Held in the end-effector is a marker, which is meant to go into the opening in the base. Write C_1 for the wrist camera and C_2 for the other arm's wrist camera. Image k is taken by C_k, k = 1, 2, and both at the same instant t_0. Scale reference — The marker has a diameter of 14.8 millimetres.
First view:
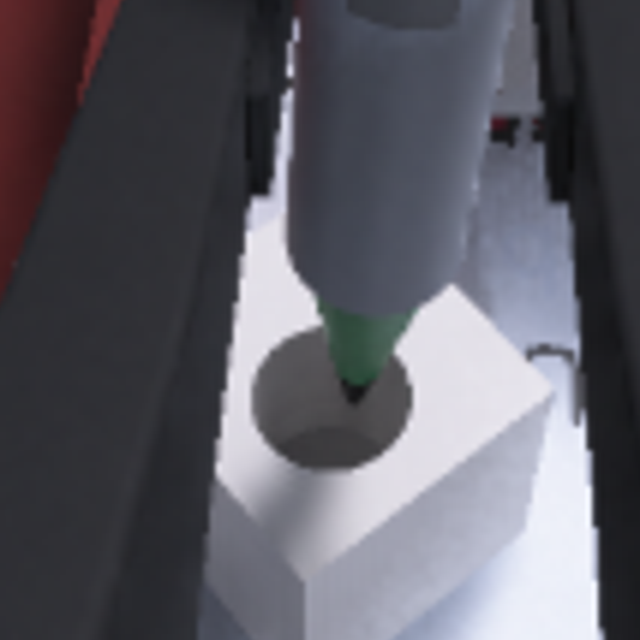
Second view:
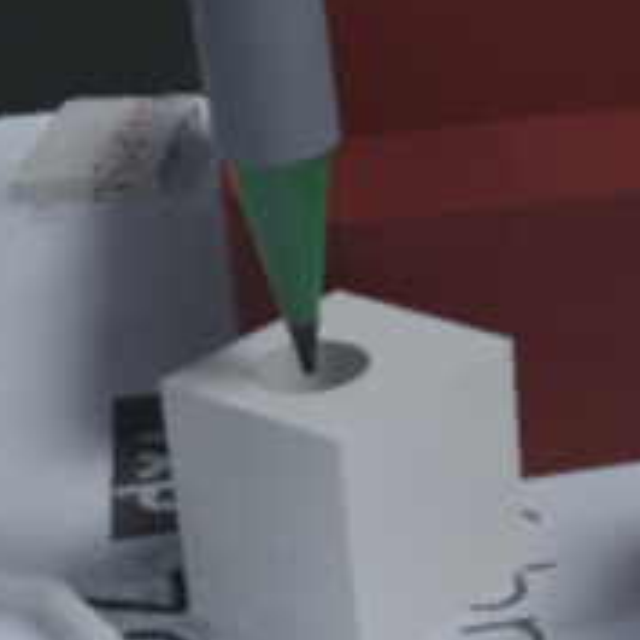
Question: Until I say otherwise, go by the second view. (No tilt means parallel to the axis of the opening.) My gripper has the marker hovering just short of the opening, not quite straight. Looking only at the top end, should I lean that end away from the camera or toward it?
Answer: Away from the camera.
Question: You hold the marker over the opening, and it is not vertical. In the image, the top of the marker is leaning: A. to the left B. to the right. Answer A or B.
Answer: A
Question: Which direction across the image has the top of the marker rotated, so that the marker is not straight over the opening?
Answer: Left
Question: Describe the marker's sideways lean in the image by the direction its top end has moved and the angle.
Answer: Left, 1.7°
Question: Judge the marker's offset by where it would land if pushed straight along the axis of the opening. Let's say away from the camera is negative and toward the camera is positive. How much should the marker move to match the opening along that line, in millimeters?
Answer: -2 mm
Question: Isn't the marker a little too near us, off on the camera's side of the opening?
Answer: Yes
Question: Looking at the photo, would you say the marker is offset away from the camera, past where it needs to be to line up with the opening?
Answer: No
